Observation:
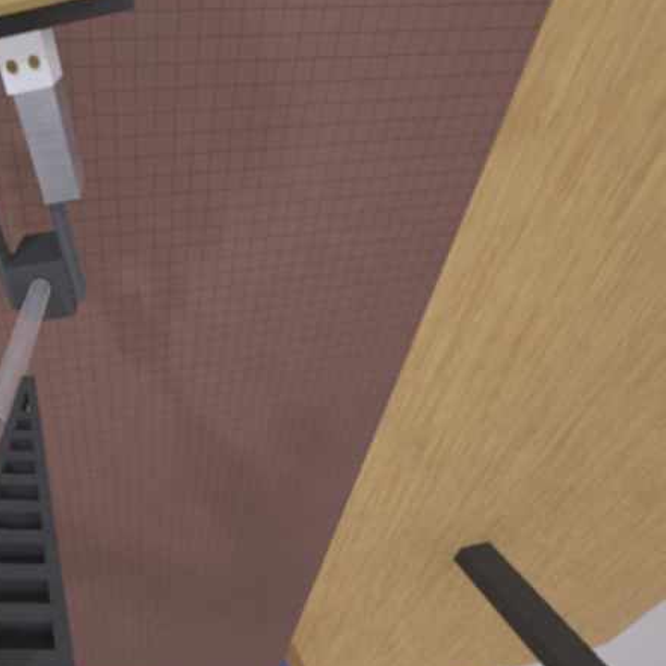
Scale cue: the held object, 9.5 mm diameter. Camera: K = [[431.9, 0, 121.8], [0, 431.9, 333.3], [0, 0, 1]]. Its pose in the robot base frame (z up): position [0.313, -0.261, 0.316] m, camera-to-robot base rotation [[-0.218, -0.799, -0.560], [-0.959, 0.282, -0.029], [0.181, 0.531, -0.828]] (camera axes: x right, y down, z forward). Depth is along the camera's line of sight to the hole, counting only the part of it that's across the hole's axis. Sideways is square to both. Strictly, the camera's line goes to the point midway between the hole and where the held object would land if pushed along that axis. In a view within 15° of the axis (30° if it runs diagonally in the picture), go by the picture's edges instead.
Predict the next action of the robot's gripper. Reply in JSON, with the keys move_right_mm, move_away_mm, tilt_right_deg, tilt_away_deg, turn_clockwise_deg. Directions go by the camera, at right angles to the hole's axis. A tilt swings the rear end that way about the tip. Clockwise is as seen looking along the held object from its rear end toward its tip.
{"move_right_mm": 0.0, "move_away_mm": 0.0, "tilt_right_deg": 0, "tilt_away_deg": 0, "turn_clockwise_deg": 0}
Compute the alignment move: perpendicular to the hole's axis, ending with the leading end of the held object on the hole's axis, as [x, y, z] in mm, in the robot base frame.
[0.0, 0.0, 0.0]
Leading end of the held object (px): [40, 286]
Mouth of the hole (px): [41, 286]
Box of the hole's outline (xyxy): [30, 276, 51, 295]
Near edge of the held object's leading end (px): [43, 278]
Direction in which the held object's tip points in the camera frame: [0.01, -0.58, 0.81]
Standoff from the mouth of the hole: 0.5 mm
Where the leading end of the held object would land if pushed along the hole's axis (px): [41, 286]
